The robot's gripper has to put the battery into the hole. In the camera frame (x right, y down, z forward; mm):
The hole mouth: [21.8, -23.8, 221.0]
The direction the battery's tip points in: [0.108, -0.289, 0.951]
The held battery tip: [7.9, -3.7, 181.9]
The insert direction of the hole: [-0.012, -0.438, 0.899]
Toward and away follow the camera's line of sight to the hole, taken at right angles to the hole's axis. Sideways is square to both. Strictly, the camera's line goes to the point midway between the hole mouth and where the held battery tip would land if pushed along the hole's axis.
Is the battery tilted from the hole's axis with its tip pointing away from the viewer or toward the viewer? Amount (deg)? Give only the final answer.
Away, 10 deg

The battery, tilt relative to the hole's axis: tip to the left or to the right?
Right

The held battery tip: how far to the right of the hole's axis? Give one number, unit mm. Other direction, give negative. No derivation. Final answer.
-14.3
